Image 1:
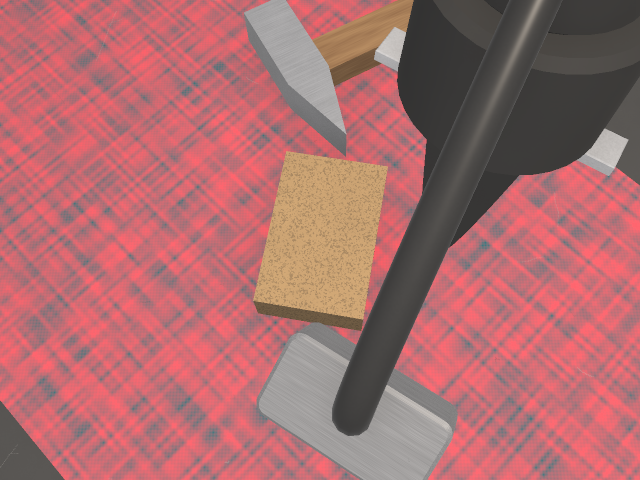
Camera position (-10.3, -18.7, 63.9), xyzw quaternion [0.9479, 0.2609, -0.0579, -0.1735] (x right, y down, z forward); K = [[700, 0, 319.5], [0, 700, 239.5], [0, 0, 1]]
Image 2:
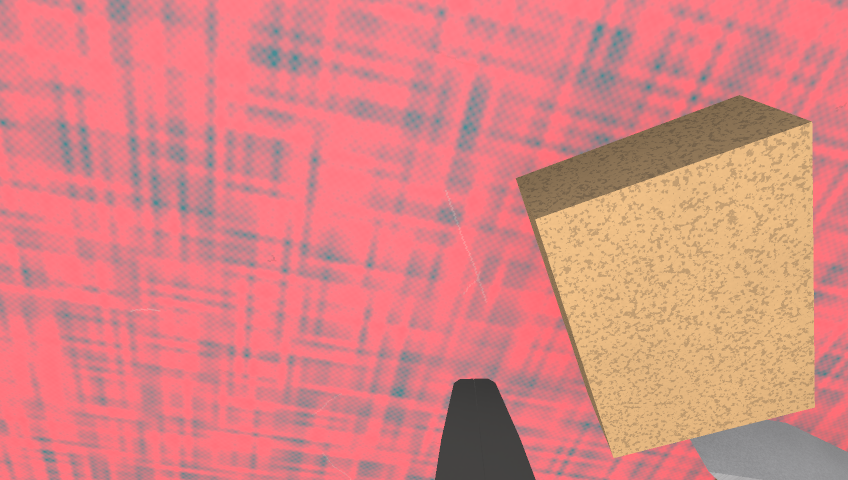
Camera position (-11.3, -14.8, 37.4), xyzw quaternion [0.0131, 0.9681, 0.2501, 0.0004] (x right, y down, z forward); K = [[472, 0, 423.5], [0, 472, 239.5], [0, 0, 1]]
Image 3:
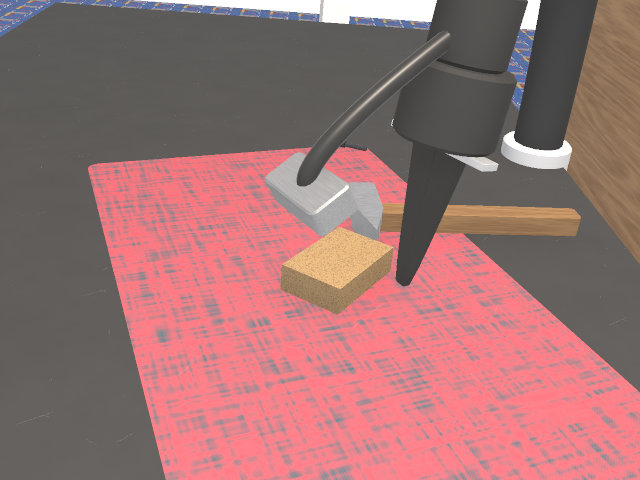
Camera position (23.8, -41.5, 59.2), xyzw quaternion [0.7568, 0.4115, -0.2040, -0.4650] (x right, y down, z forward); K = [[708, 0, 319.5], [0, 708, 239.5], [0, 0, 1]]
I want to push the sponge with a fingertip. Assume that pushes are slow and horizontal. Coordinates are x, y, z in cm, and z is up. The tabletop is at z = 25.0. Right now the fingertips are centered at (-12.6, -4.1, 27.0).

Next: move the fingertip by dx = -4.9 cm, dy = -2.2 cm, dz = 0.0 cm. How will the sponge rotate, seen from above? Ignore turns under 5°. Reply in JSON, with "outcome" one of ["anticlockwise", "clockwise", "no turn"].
{"outcome": "no turn"}

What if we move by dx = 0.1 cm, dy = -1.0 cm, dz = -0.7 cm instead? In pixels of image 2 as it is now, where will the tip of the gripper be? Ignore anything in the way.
(469, 342)

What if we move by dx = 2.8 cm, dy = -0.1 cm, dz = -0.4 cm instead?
(380, 373)

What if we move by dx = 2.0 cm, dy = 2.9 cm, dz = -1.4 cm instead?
(411, 413)

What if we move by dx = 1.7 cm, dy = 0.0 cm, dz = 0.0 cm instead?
(418, 384)

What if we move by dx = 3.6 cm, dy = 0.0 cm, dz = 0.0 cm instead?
(355, 385)
